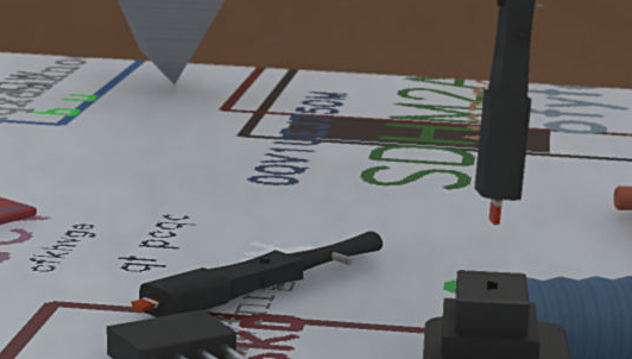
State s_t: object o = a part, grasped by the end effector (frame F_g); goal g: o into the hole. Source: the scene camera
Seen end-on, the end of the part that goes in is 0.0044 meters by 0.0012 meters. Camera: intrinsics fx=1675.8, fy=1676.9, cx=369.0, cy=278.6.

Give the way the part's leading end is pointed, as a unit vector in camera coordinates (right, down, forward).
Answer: [-0.08, 0.96, 0.25]

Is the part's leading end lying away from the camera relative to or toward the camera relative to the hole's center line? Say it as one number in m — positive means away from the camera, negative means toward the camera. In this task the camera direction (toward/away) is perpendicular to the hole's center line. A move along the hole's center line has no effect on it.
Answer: +0.0029

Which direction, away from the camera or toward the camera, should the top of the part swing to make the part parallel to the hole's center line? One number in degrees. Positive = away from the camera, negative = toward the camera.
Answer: -4

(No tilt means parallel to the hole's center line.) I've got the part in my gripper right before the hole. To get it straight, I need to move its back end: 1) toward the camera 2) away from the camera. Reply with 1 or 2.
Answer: 1

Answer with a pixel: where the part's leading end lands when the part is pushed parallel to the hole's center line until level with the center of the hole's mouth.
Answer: (491, 279)

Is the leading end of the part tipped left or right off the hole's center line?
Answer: left

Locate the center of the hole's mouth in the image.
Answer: (492, 285)

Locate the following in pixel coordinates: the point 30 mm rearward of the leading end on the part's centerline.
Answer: (512, 42)

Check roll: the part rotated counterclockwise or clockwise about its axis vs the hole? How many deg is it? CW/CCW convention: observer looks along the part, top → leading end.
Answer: counterclockwise, 10°

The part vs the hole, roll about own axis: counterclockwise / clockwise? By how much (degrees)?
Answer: counterclockwise, 10°

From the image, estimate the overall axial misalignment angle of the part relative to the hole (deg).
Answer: 4°
